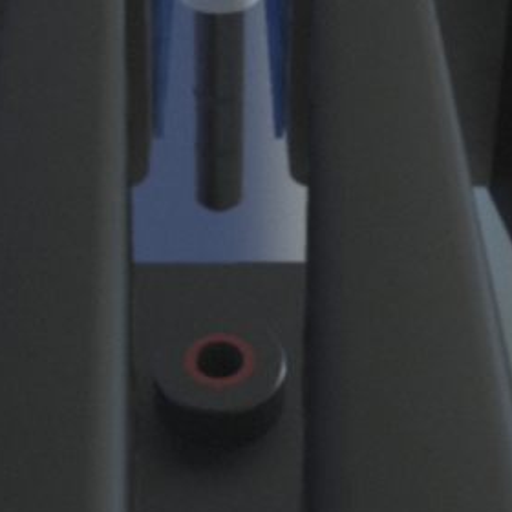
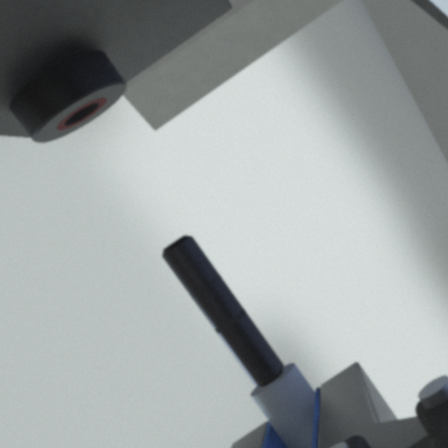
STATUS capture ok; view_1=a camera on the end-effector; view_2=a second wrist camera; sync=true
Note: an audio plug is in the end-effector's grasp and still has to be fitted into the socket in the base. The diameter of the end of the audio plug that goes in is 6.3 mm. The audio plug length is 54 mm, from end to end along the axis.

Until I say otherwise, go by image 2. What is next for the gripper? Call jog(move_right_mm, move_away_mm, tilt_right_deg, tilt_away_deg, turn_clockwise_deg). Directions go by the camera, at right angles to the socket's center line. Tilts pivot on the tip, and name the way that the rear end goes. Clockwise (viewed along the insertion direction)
jog(0.2, 0.0, 1, 0, 0)
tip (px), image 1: (218, 201)
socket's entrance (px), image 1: (219, 359)
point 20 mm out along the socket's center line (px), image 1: (217, 241)
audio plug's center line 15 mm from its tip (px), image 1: (218, 101)
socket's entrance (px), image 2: (82, 113)
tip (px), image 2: (174, 241)
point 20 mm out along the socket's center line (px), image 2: (152, 210)
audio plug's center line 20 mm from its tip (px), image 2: (240, 334)
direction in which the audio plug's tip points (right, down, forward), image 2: [-0.56, -0.82, -0.13]
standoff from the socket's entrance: 26 mm
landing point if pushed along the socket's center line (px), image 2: (81, 114)
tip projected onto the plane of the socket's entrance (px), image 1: (220, 359)
